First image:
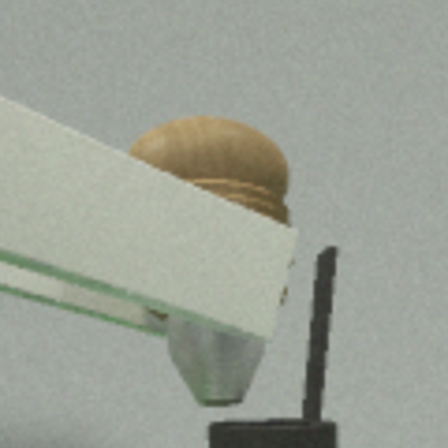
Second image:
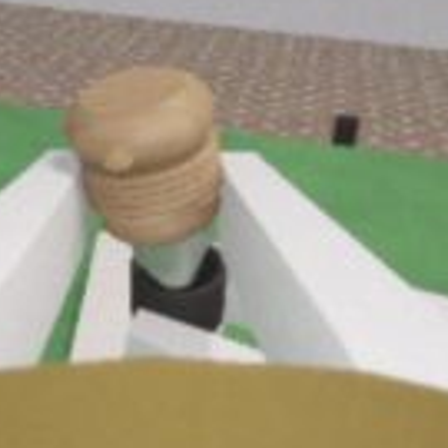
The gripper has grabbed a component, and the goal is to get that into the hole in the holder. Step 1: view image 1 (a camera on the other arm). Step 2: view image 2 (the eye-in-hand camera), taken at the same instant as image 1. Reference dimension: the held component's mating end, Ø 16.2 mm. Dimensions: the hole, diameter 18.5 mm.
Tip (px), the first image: [220, 402]
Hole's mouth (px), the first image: [273, 422]
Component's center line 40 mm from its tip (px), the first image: [206, 170]
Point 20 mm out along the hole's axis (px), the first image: [271, 303]
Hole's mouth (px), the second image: [178, 262]
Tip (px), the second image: [177, 276]
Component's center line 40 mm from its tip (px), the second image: [137, 109]
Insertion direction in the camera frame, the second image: [-0.04, 0.83, 0.56]
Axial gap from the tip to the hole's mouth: 3.5 mm
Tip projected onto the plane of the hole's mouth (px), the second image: [177, 288]
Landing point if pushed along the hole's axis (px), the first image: [220, 423]
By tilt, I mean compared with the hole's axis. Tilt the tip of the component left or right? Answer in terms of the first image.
Left
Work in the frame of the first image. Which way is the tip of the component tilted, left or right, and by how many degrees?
Right, 2 degrees
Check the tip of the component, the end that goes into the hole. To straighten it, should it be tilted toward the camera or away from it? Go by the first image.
Away from it
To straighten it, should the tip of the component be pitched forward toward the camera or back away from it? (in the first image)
The tip should be pitched back away from the camera.
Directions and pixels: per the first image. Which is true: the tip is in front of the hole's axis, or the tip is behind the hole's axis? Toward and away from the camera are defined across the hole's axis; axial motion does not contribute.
In front
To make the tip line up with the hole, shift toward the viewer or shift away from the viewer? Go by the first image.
Away
